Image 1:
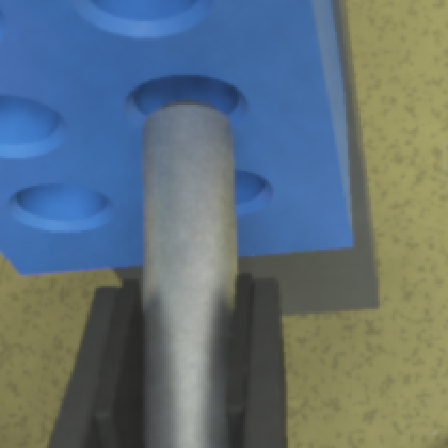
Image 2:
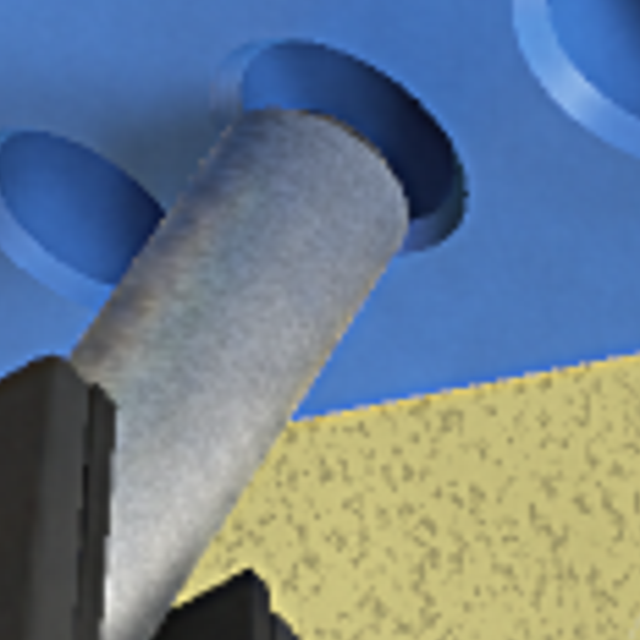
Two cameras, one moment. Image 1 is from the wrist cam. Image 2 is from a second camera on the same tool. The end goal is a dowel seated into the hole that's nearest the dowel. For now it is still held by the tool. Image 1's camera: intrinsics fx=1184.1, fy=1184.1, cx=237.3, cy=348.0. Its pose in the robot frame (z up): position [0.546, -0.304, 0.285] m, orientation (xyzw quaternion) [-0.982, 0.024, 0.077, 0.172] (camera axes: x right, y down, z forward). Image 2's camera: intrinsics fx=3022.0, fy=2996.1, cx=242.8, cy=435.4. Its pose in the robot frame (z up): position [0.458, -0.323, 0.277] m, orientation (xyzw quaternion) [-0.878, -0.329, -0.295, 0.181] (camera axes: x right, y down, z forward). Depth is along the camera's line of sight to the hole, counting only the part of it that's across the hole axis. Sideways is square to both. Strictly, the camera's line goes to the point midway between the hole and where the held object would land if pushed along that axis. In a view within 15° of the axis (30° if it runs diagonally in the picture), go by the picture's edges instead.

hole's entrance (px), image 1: (186, 109)
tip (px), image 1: (186, 116)
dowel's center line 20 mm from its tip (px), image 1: (189, 254)
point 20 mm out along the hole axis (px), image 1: (187, 246)
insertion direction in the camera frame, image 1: [-0.02, -0.94, 0.34]
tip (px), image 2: (329, 163)
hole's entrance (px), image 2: (336, 148)
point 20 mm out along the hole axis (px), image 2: (166, 397)
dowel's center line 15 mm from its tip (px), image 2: (204, 350)
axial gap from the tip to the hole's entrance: 1.2 mm
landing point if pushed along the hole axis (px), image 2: (338, 149)
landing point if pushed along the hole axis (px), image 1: (186, 108)
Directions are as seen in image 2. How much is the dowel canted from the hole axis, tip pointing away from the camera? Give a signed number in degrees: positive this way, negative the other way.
0
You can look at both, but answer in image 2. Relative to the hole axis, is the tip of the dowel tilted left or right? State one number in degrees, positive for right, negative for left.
-1
